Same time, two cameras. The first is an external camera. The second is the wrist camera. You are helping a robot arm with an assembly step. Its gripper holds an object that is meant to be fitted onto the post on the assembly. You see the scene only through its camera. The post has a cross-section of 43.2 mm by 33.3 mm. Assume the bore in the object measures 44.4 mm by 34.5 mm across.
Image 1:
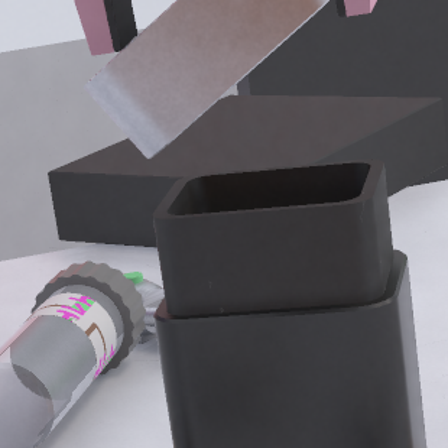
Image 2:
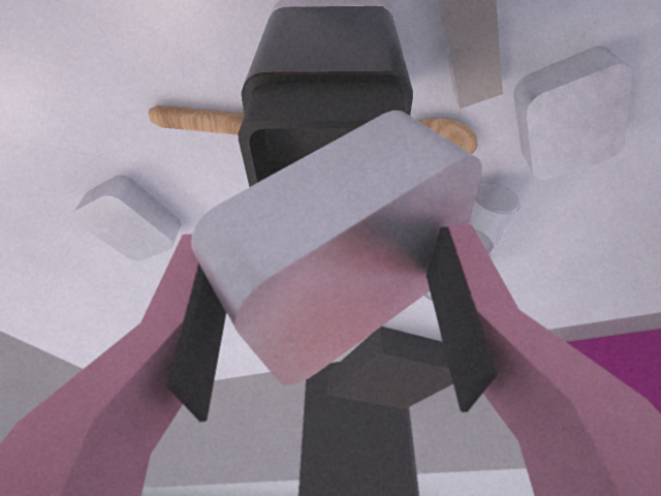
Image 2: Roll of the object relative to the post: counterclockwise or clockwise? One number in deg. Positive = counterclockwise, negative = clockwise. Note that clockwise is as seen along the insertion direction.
+8.5
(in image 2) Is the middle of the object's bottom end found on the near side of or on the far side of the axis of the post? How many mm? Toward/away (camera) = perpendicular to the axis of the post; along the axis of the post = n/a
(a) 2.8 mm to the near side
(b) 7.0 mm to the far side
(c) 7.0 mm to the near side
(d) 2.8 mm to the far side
c
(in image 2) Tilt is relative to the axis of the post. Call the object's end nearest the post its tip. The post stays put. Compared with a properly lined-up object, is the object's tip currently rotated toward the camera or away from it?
The tip is rotated 3.1° away from the camera.
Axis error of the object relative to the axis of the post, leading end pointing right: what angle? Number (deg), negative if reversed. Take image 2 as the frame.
-34.6
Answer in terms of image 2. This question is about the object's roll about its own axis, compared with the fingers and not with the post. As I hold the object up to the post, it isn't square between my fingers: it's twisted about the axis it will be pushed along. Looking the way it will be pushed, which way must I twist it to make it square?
Clockwise
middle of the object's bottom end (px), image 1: [247, 66]
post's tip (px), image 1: [270, 188]
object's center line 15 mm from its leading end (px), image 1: [194, 5]
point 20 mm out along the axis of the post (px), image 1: [257, 88]
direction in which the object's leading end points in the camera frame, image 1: [0.66, 0.73, 0.18]
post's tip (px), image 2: [325, 177]
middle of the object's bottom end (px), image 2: [322, 227]
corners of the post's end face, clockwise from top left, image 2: [233, 121], [415, 120], [398, 220], [257, 220]
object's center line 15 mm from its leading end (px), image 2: [365, 274]
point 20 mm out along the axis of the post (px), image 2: [323, 230]
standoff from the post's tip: 25.9 mm
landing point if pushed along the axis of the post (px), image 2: [326, 155]
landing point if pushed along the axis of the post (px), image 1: [264, 197]
